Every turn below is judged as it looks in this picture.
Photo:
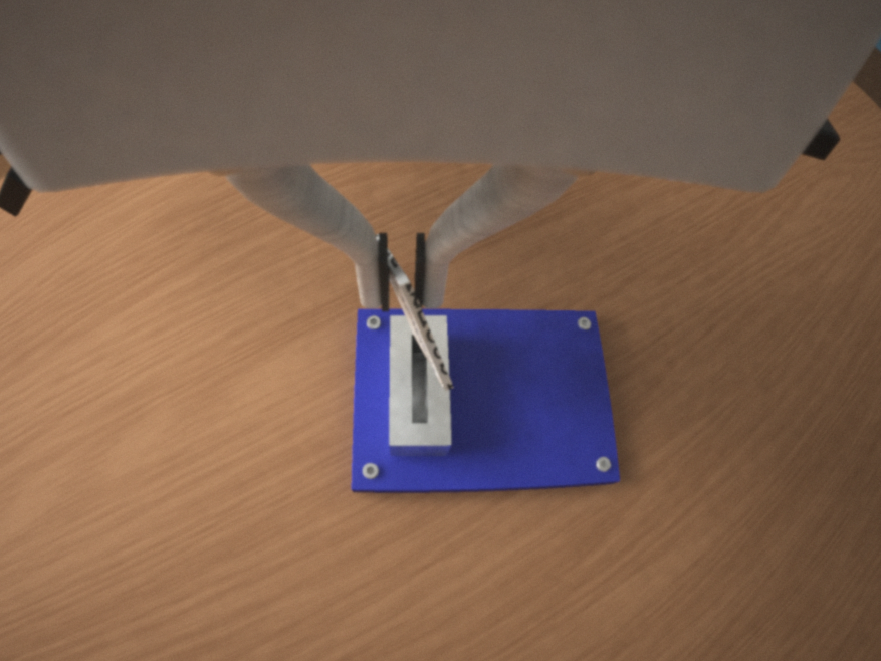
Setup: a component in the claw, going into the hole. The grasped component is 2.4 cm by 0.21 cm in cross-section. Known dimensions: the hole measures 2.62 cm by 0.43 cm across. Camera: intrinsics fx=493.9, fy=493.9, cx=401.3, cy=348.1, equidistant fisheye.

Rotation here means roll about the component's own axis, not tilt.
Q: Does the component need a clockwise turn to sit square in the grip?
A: Yes
